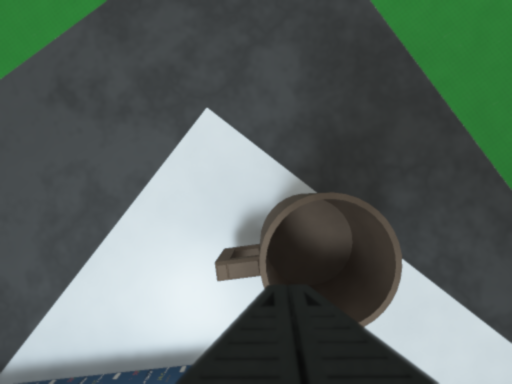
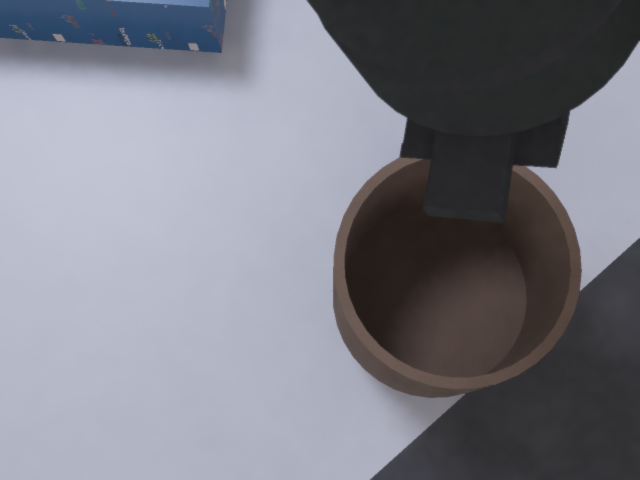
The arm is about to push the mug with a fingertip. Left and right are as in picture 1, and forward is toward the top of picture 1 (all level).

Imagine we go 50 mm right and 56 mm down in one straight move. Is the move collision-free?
Yes
